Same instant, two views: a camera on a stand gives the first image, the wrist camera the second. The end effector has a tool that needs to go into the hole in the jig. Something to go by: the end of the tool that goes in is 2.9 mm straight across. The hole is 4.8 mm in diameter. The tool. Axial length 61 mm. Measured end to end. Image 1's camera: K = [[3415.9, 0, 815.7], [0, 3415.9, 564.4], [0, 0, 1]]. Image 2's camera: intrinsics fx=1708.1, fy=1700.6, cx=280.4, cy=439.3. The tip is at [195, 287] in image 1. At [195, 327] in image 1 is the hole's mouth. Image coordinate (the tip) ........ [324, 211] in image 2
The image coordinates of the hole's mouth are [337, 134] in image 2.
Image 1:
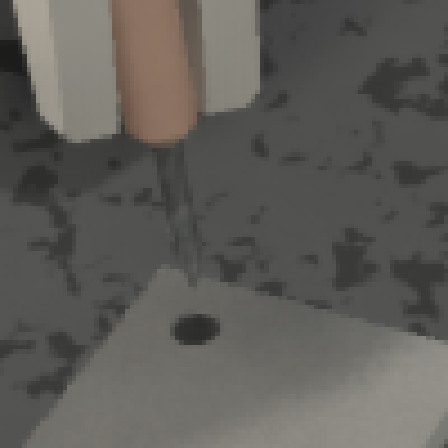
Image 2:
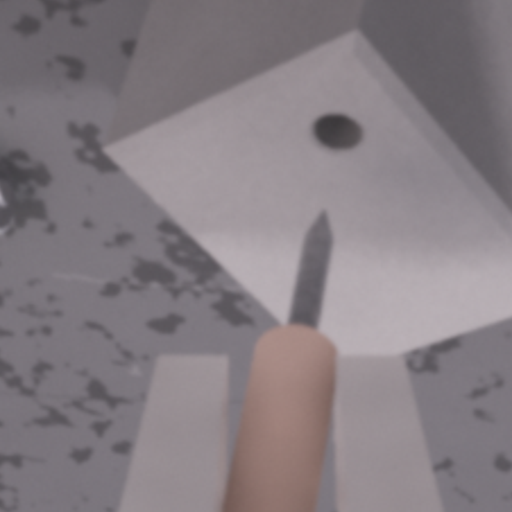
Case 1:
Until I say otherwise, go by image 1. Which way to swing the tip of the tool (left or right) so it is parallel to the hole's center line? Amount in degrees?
0°
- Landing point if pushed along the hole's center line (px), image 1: [205, 341]
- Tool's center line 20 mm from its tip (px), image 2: [297, 356]
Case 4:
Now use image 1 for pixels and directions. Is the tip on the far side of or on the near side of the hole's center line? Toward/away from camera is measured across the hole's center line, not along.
Near side
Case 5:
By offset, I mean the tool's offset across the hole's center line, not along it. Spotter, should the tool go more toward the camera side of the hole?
No
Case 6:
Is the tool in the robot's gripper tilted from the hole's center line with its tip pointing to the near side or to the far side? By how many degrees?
8° to the near side
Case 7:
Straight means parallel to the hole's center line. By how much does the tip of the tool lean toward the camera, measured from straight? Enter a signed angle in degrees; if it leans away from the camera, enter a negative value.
8°
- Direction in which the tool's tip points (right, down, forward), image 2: [0.13, -0.72, 0.69]
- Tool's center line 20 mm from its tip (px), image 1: [161, 121]
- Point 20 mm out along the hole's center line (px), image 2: [303, 292]
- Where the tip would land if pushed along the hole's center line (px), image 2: [336, 154]
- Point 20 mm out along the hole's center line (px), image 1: [167, 182]
